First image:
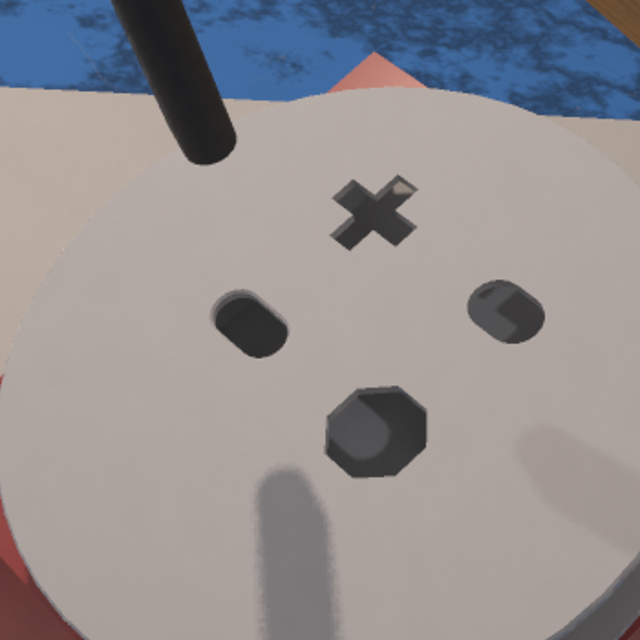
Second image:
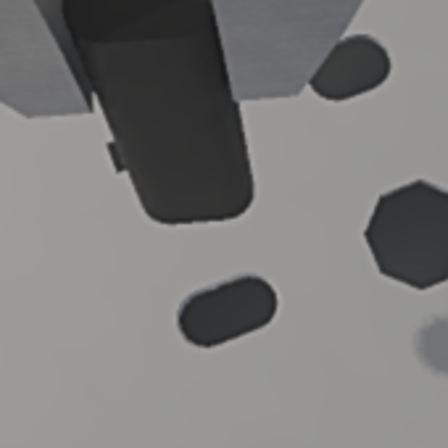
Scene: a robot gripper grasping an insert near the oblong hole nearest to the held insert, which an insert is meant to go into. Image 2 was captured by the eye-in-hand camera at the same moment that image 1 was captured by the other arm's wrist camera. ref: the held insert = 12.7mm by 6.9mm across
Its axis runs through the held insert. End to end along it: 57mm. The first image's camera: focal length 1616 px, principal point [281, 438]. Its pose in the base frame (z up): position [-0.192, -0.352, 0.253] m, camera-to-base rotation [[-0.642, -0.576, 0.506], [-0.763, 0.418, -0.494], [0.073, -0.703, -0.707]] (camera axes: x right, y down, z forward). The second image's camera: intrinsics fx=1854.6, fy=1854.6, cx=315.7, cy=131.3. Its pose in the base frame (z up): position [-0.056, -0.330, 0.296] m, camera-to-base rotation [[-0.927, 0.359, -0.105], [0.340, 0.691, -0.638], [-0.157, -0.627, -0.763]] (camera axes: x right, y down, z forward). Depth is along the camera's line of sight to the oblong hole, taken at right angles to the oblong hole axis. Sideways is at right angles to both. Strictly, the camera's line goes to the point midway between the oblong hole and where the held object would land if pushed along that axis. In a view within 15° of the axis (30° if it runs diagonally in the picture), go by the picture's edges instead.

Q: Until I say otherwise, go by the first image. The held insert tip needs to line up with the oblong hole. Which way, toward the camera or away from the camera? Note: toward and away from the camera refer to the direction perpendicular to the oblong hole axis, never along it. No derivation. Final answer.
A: Toward
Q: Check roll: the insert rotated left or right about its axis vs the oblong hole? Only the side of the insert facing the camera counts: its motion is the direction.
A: Left
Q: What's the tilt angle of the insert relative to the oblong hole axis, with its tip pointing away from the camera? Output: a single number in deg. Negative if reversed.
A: -1
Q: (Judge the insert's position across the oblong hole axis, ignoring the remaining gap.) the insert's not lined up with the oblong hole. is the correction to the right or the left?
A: to the left
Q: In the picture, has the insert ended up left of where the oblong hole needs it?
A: No
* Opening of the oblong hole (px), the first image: [249, 323]
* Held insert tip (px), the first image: [201, 128]
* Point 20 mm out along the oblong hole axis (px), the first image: [210, 243]
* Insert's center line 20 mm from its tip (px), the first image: [151, 13]
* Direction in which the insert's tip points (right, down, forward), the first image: [0.24, 0.49, 0.84]
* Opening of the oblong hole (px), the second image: [228, 310]
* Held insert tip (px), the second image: [197, 192]
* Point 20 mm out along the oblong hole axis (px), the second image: [219, 276]
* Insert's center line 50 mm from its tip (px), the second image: [149, 32]
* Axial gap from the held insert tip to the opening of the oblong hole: 39.2 mm
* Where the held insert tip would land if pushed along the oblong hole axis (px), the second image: [218, 272]
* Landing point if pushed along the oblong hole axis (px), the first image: [278, 302]
